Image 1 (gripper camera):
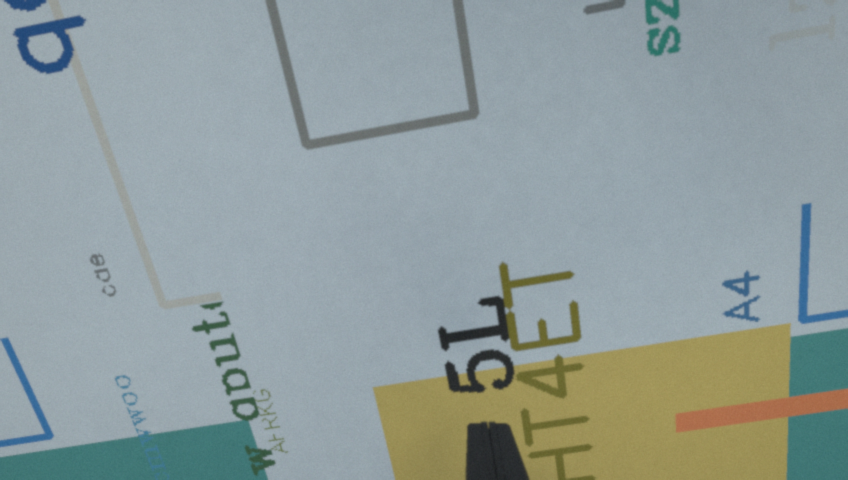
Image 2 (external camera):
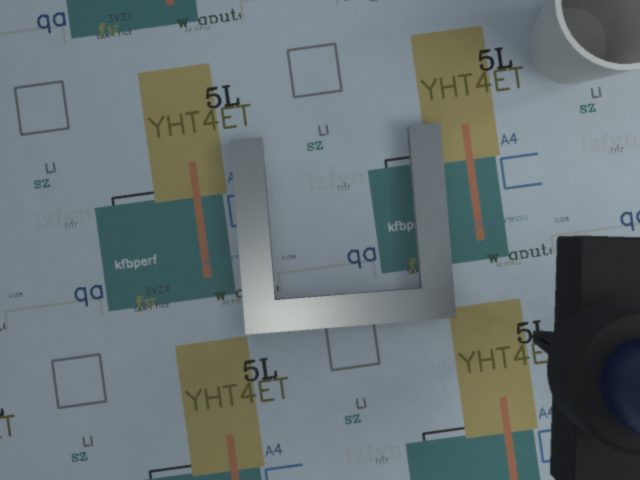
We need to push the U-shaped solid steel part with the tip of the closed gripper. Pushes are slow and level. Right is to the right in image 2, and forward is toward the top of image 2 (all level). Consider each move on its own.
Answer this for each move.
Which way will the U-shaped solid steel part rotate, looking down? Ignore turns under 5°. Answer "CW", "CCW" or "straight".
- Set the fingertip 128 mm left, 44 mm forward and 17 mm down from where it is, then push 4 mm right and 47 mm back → straight
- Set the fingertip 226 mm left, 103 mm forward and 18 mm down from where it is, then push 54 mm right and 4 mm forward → CW
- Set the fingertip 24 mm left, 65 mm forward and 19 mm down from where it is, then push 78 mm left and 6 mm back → straight
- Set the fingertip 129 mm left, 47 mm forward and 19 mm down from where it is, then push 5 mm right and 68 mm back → straight
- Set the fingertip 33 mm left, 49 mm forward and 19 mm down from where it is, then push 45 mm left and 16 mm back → CW
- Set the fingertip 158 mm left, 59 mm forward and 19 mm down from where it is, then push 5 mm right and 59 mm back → CCW
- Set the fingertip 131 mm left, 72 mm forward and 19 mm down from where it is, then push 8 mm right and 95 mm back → straight
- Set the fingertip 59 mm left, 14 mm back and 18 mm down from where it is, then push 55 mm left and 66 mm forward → CCW
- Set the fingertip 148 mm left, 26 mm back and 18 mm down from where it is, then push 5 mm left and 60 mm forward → CW
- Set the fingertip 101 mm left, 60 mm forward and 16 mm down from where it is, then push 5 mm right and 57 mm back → CW
